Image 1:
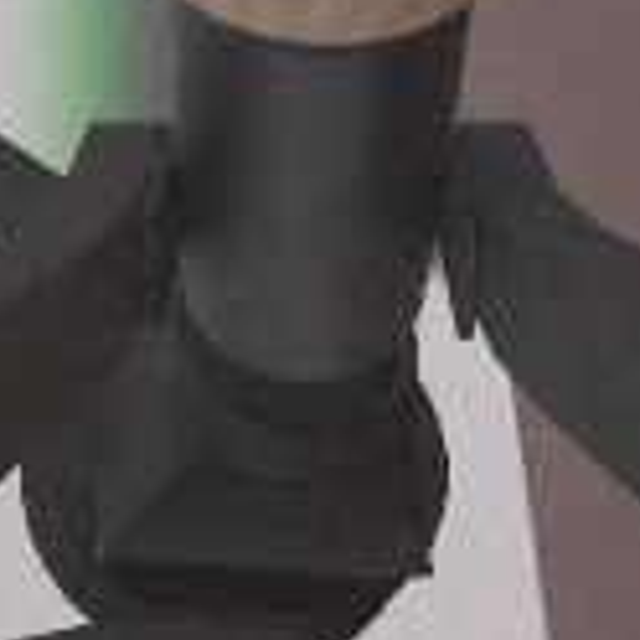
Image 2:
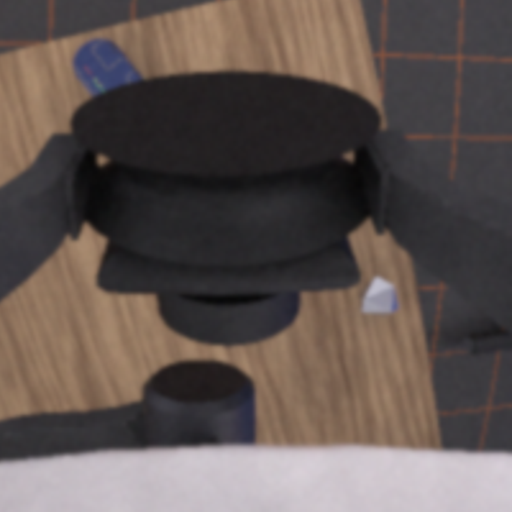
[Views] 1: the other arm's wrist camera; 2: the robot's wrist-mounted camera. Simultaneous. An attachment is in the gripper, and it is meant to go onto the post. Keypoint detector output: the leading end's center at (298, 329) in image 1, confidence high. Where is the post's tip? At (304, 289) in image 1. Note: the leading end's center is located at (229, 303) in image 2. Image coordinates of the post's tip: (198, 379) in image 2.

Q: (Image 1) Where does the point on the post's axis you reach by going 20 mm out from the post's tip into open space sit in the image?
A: (299, 389)

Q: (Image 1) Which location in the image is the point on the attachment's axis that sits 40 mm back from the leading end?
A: (225, 482)

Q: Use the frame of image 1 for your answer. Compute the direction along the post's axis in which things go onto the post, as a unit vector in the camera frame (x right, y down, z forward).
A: [0.03, -0.74, -0.68]

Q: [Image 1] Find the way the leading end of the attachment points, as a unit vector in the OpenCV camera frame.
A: [0.26, -0.72, -0.65]

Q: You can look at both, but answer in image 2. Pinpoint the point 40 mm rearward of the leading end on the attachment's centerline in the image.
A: (225, 124)

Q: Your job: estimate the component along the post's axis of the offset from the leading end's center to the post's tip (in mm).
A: 18.3 mm

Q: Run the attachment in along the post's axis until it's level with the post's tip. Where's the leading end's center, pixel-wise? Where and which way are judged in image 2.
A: (231, 378)

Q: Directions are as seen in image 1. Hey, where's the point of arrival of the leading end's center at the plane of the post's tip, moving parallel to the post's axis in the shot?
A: (303, 234)

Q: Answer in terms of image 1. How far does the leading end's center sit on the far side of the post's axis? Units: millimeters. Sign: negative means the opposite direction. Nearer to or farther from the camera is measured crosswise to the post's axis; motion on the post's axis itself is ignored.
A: +7.2

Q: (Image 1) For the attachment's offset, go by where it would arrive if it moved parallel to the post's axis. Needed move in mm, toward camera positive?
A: 7.2 mm

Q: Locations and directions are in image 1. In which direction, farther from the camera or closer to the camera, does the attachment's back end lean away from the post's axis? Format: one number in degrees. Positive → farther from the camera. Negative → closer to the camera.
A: -1

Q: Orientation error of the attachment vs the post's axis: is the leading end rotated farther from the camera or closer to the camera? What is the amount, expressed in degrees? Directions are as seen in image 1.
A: farther, 1°
